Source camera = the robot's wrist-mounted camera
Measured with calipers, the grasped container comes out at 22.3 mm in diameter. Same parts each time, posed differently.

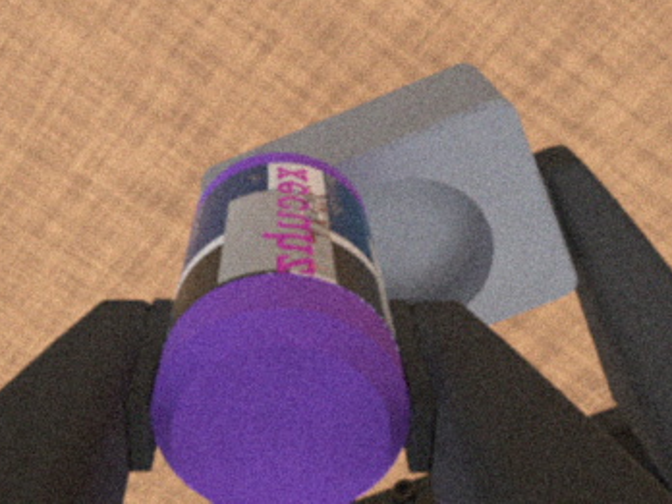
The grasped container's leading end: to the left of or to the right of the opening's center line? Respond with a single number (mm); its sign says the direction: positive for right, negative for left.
-15.5

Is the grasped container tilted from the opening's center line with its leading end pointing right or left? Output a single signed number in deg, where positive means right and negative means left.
+1.9

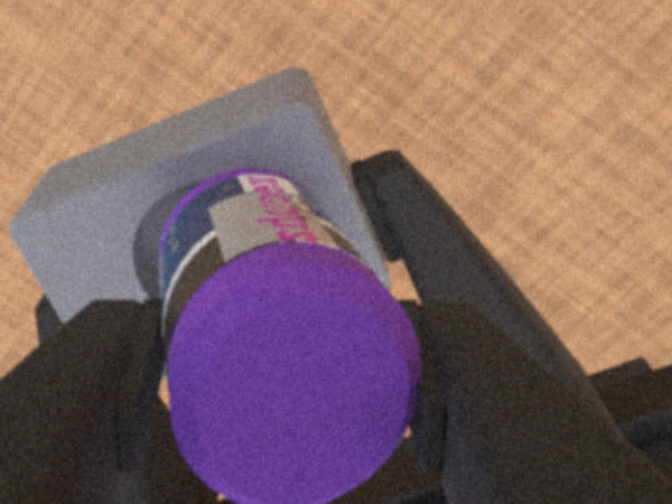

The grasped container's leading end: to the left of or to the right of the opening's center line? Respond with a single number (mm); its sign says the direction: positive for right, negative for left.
+3.3

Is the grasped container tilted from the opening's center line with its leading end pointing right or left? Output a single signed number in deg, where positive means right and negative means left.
-10.4

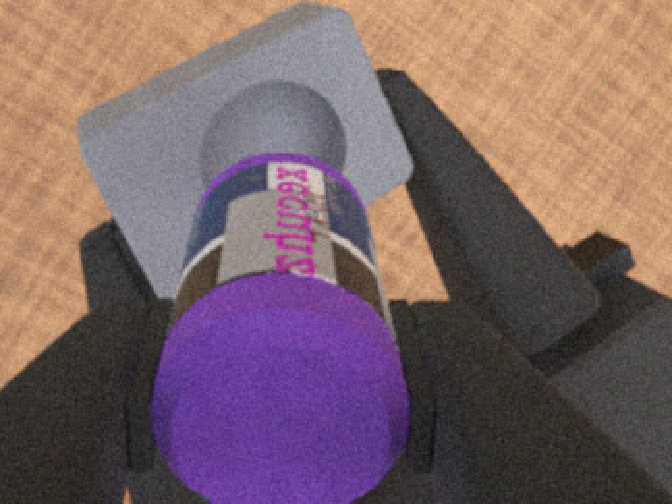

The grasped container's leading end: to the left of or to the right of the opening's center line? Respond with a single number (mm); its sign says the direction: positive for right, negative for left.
-5.1

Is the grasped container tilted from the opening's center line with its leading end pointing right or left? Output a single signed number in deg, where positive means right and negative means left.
+18.0

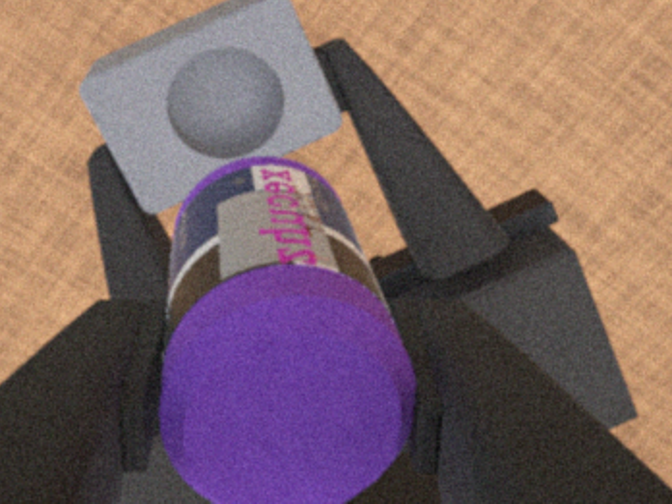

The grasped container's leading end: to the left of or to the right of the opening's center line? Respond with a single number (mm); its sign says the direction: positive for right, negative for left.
+2.6

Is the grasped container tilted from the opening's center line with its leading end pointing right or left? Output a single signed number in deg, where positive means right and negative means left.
0.0

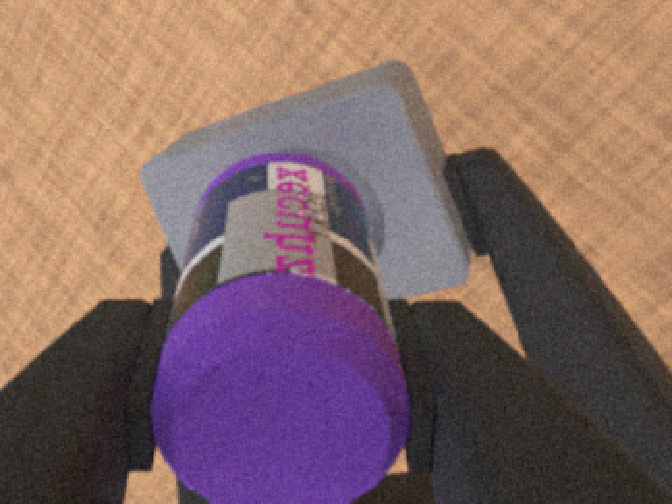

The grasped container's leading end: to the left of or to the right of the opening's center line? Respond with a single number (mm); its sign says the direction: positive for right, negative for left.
+0.7

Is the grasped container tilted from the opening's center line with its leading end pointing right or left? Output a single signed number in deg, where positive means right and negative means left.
-17.1

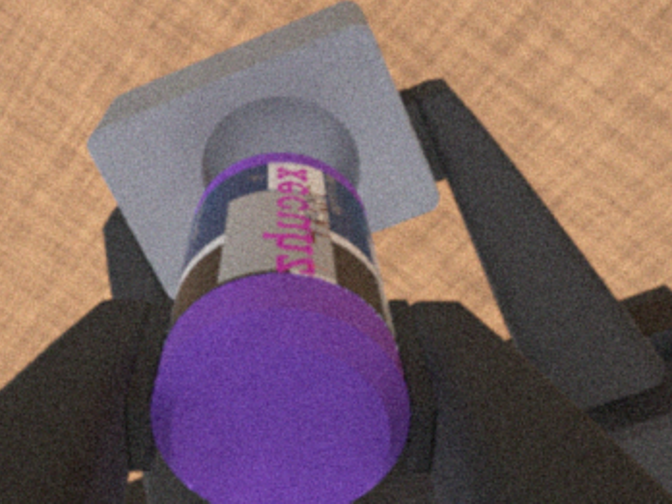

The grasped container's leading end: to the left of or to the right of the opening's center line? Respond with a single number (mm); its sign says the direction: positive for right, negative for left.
0.0

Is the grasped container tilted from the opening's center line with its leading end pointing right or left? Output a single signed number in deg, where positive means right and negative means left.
0.0

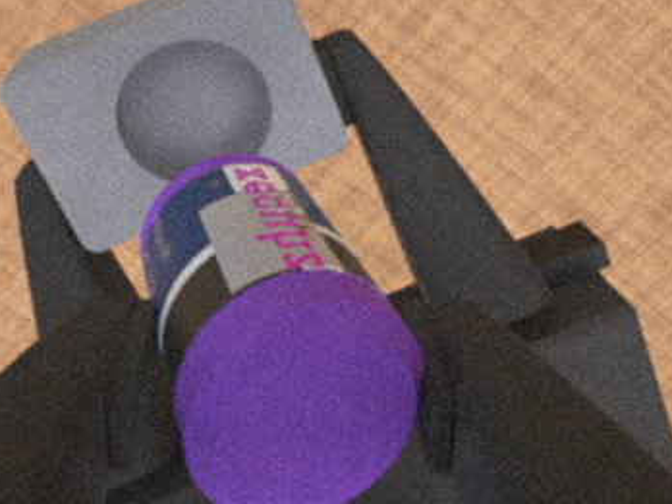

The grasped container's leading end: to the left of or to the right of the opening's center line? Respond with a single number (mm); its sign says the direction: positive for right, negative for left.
+3.6

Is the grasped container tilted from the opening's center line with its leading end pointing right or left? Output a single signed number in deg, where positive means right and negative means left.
-11.2

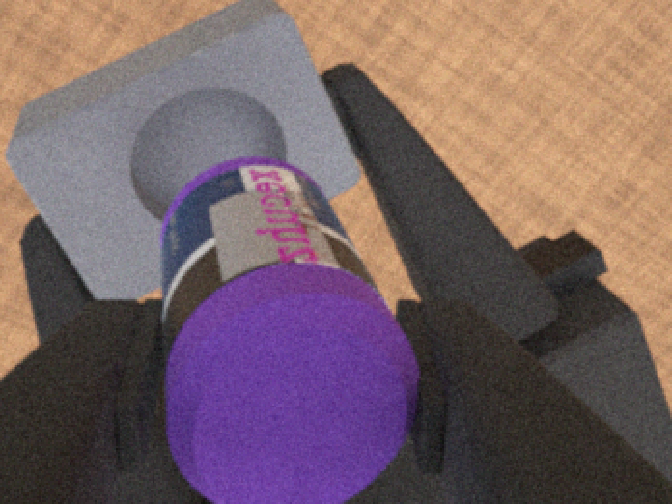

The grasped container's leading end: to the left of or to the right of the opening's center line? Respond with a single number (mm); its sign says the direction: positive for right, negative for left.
+2.0

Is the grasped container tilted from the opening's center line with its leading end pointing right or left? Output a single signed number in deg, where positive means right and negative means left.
+1.3
